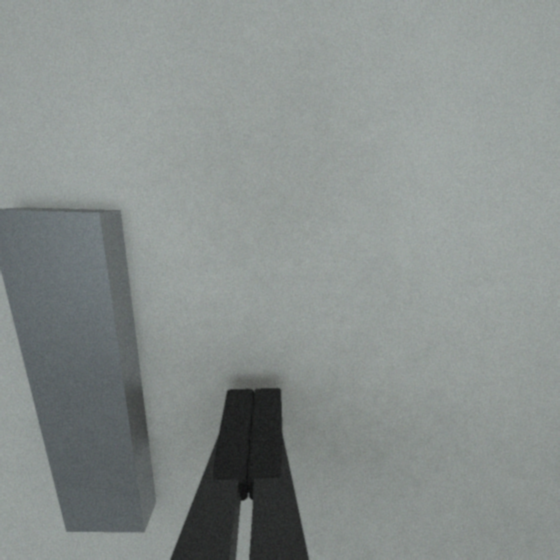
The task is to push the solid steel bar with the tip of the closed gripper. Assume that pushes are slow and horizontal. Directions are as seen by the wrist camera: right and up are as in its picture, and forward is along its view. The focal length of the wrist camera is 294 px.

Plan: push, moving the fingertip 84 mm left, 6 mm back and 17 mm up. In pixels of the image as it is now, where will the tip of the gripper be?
(18, 357)

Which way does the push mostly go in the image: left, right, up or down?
left

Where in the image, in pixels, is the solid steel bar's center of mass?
(90, 389)

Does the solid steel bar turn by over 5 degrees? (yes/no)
yes
